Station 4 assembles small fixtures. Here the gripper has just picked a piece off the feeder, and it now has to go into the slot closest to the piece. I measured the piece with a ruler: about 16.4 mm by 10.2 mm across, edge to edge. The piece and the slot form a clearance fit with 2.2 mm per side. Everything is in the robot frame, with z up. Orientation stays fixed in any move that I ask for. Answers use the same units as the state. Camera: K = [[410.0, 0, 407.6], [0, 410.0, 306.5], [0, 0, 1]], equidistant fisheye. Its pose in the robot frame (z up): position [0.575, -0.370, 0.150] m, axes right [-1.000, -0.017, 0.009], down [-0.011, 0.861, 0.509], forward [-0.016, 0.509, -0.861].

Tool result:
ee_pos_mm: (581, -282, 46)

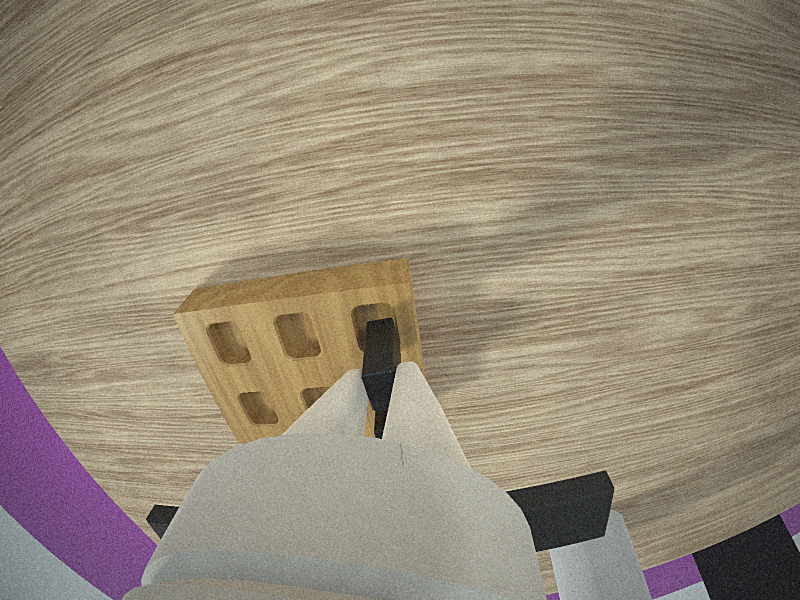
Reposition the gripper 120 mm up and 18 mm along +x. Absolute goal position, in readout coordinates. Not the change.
(599, -282, 166)
